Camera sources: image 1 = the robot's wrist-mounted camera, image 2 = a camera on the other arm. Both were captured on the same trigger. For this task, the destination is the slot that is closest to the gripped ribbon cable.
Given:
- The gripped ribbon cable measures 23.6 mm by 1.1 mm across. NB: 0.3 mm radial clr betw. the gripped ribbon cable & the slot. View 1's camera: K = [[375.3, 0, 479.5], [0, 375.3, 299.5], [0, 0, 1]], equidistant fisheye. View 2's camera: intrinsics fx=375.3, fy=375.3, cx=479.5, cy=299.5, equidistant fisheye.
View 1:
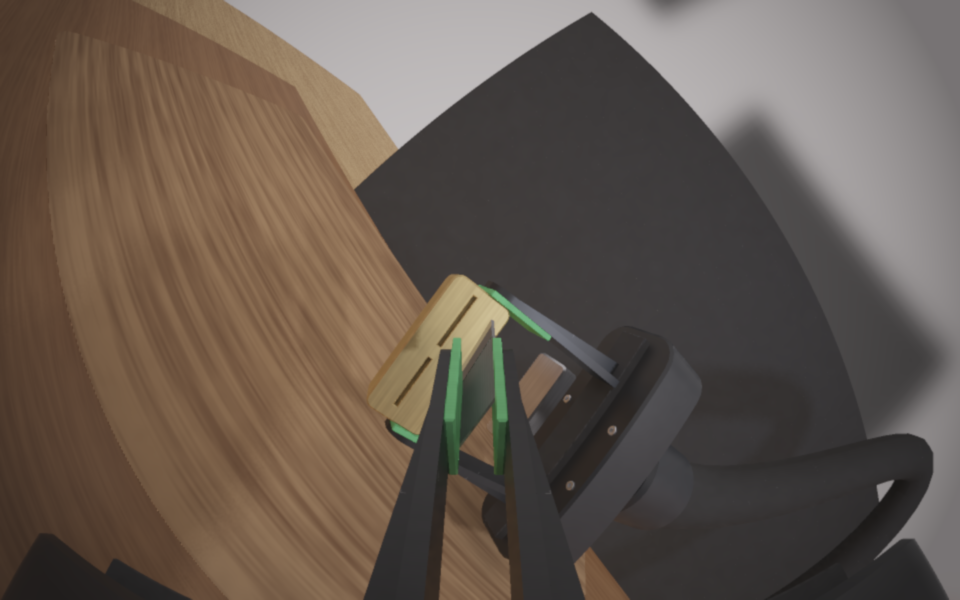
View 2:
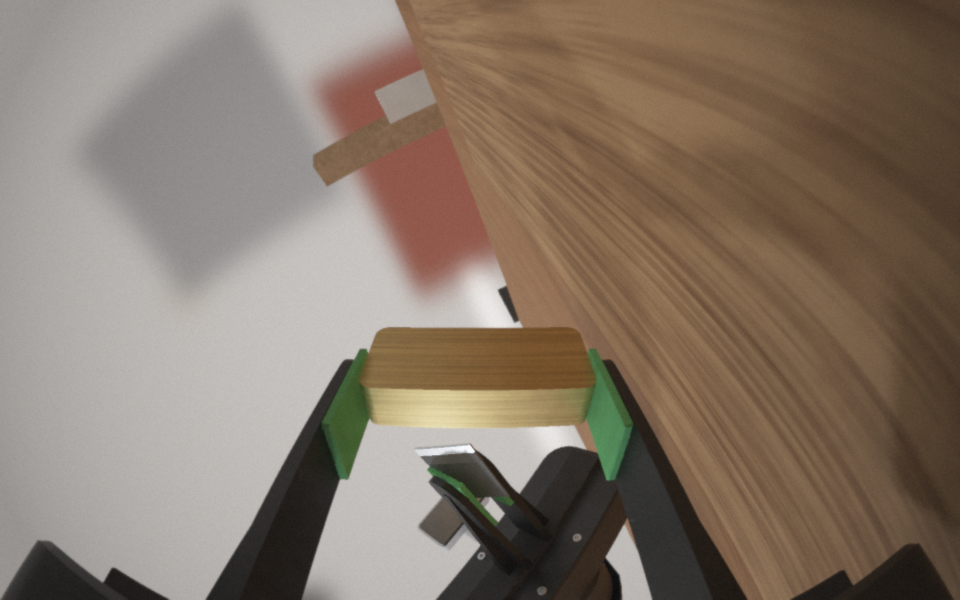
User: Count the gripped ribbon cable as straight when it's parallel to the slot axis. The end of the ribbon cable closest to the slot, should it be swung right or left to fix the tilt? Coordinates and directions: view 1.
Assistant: It should be swung left.
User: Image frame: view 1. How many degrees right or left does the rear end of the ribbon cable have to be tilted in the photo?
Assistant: 12.6° right.
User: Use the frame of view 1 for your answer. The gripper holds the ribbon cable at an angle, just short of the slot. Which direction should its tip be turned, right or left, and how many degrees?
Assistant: Left, 12.6 degrees
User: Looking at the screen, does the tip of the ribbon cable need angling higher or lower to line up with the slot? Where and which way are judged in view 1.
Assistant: Lower
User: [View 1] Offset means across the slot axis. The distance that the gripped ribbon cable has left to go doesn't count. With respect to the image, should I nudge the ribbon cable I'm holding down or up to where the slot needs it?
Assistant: up
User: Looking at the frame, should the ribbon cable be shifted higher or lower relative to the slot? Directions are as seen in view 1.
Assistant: Higher
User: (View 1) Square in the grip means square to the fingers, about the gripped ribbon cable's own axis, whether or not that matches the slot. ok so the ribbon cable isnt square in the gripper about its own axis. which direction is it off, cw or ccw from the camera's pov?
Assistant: cw
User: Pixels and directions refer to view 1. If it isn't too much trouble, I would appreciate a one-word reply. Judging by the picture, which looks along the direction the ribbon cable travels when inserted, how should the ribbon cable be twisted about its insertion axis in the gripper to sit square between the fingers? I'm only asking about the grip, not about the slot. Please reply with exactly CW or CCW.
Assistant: CCW
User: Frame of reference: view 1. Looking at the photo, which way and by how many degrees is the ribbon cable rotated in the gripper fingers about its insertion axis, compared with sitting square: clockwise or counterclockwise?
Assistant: clockwise, 27.8°
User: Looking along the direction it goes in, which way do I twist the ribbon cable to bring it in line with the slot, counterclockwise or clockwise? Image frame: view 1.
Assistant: Twist it 11.9° clockwise.
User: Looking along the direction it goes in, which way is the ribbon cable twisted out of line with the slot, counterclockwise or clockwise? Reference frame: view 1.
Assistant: It's twisted 11.9° counterclockwise out of line.
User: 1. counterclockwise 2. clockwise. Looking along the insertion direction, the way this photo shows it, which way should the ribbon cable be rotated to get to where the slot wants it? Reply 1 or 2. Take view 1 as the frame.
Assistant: 2
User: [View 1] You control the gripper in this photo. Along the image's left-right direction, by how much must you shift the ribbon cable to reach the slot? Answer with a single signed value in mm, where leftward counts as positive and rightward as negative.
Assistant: +1.7 mm
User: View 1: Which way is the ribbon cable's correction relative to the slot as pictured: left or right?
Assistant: Left
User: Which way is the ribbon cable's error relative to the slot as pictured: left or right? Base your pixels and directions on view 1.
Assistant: Right
